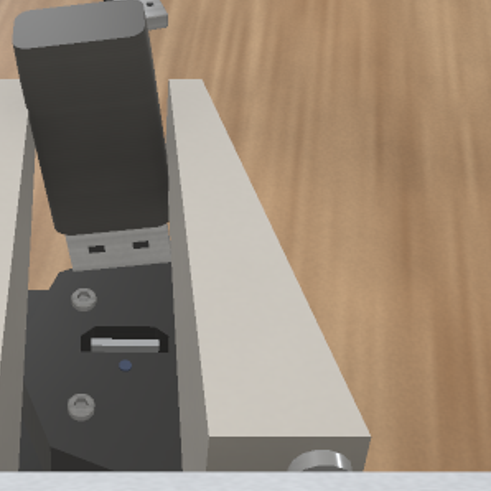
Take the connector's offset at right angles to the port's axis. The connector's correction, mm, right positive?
0.6 mm
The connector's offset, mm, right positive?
-0.6 mm
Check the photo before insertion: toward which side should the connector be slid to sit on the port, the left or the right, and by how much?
The right, 0.6 mm
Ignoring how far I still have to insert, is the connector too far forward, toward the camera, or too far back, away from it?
It's too far forward.
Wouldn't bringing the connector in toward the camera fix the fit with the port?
No
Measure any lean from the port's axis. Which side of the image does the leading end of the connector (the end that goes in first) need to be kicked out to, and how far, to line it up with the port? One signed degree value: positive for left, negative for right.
8.1°
